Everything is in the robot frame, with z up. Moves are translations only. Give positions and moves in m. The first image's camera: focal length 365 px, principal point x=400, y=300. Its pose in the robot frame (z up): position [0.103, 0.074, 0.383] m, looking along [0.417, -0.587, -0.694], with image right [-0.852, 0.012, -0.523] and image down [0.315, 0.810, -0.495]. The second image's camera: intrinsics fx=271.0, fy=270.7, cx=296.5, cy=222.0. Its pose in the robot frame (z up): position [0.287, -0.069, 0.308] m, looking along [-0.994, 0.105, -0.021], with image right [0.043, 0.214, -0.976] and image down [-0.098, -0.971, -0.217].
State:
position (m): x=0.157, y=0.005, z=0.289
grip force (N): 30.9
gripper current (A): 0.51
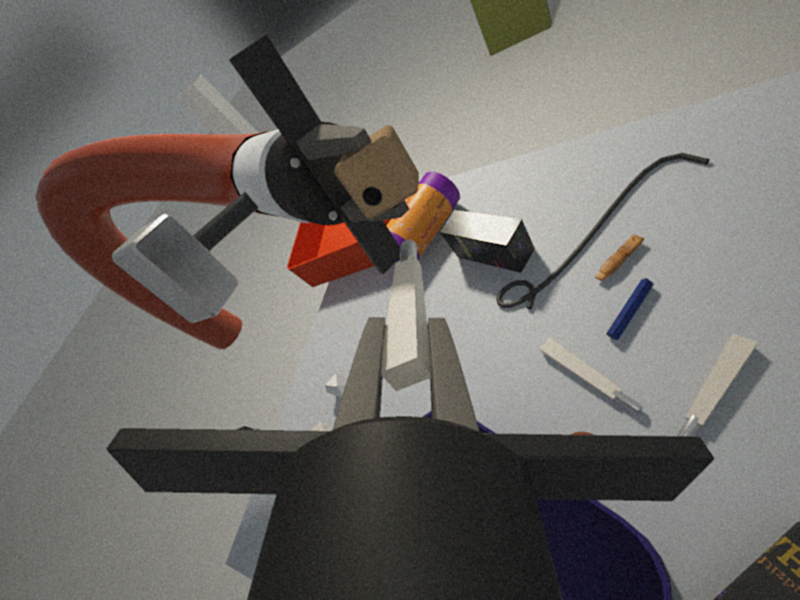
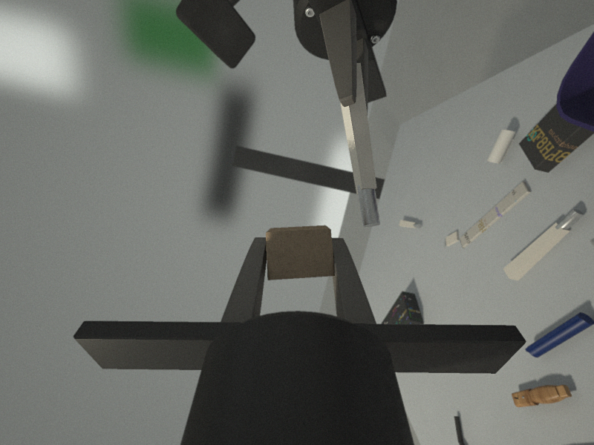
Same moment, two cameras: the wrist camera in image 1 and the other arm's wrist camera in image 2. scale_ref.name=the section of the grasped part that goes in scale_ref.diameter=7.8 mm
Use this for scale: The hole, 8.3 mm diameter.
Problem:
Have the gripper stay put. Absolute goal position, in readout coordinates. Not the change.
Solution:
x=0.157, y=0.005, z=0.289
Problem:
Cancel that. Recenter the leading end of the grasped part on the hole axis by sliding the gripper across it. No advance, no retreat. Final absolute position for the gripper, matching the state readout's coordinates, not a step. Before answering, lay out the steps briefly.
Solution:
Now at x=0.157, y=0.005, z=0.289
Move by x=0.002, y=-0.008, z=0.029
x: 0.157 + 0.002 = 0.159
y: 0.005 - 0.008 = -0.003
z: 0.289 + 0.029 = 0.318
Answer: x=0.159, y=-0.003, z=0.318
